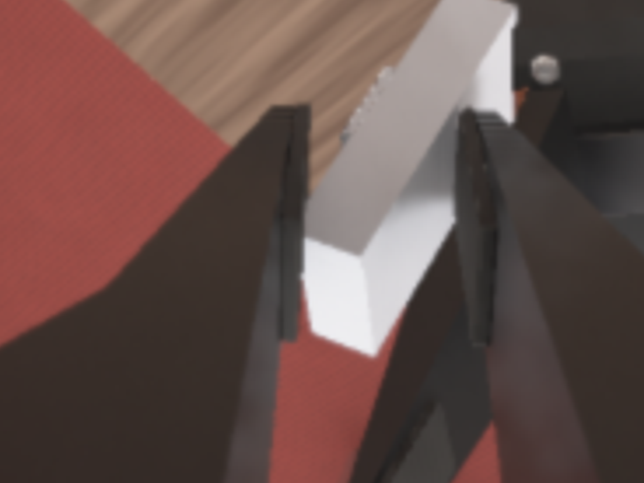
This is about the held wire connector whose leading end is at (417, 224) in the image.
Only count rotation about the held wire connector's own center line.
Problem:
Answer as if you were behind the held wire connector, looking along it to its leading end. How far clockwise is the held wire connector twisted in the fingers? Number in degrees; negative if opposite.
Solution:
+26.4

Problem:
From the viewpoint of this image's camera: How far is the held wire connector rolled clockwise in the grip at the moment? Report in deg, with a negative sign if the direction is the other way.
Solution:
+26.4

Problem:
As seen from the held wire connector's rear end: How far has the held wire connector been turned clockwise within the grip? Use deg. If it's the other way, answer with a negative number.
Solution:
+26.4
